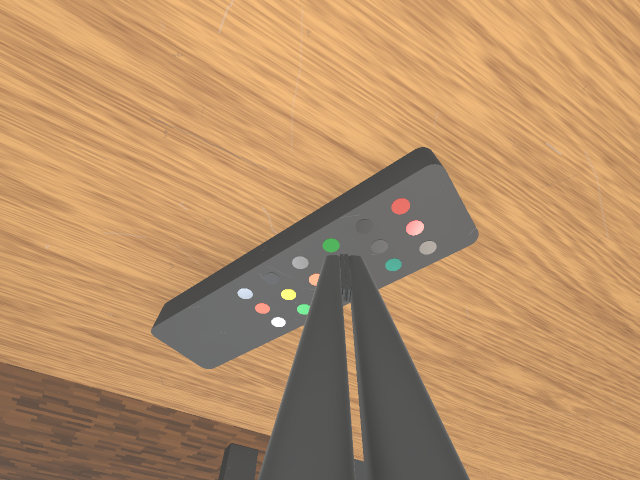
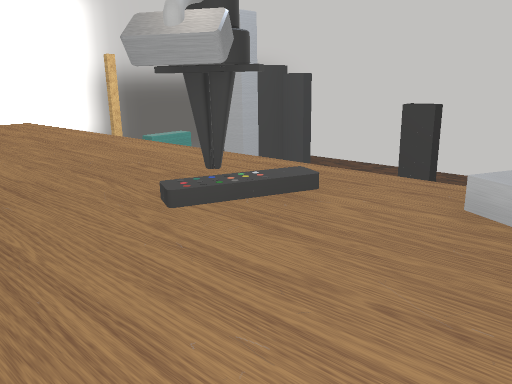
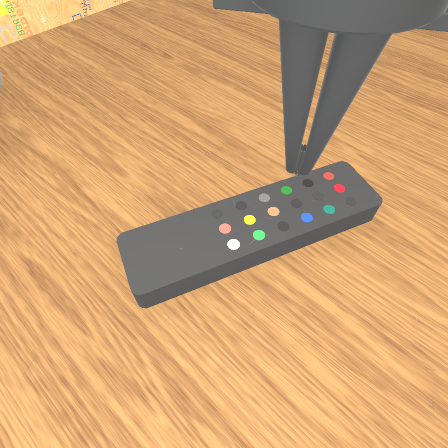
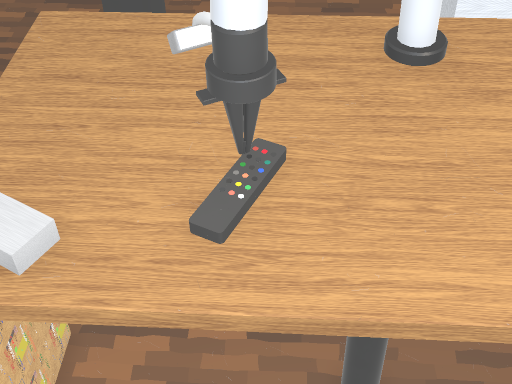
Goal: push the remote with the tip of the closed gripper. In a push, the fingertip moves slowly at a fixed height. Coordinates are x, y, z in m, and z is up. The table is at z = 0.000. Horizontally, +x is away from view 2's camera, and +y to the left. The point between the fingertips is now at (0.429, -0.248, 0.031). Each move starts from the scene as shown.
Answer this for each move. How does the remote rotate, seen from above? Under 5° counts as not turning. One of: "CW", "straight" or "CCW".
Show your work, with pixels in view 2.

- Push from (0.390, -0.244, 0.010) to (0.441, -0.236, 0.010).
Center of mass: (242, 184)
Path: (205, 201) to (203, 186)
Looking along the push, its line passes 0.039 m left of the center of mass.
Pushing on the left turns it clockwise.
Answer: CW

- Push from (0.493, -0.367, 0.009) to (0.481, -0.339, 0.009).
Center of mass: (242, 184)
Path: (327, 174) to (303, 176)
The line of the push goes through the center of mass.
That leaves almost no lever to turn it.
Answer: straight

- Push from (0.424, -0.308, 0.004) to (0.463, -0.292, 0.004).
Center of mass: (242, 184)
Path: (277, 196) to (259, 186)
Looking along the push, its line passes 0.020 m right of the center of mass.
Pushing on the right turns it counterclockwise.
Answer: CCW

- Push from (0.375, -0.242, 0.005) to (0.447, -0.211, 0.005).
Center of mass: (242, 184)
Path: (201, 212) to (179, 191)
Looking along the push, its line passes 0.061 m left of the center of mass.
Pushing on the left turns it clockwise.
Answer: CW

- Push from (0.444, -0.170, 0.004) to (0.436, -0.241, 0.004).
Center of mass: (242, 184)
Path: (138, 192) to (208, 194)
Looking along the push, its line passes 0.021 m right of the center of mass.
Pushing on the right turns it counterclockwise.
Answer: CCW

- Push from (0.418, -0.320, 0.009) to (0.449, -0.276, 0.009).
Center of mass: (242, 184)
Path: (290, 193) to (244, 185)
Looking along the push, its line passes 0.002 m left of the center of mass.
That leaves almost no lever to turn it.
Answer: straight
